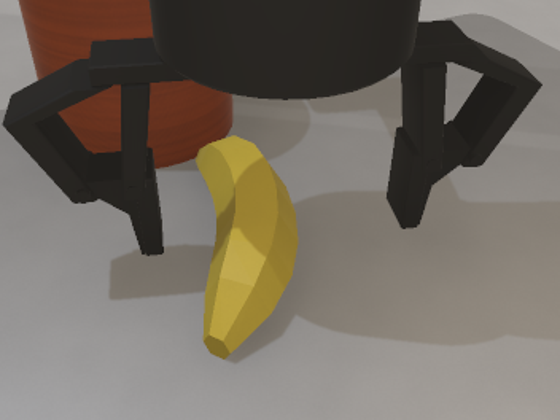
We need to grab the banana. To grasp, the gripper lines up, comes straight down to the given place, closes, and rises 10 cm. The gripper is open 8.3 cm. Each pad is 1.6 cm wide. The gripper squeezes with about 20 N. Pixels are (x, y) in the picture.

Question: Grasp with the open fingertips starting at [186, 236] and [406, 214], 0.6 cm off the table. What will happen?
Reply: It's held firmly, and lifts cleanly.
